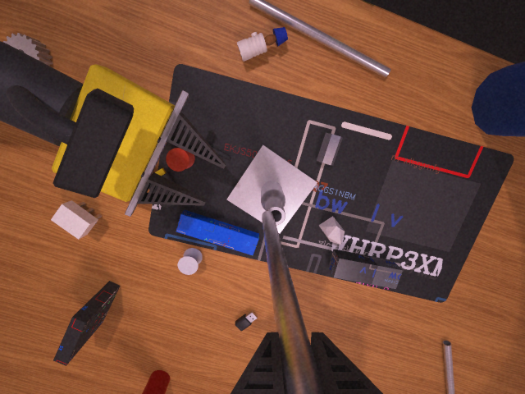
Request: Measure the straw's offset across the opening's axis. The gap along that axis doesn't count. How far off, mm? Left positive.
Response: 7.0 mm

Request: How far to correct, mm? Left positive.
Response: -7.0 mm

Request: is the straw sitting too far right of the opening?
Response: no

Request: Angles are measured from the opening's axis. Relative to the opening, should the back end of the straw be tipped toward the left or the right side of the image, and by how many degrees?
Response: Toward the left side, 2 degrees

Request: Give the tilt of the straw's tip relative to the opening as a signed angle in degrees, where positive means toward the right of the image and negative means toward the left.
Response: -2°

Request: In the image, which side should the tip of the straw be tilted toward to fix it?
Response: Right
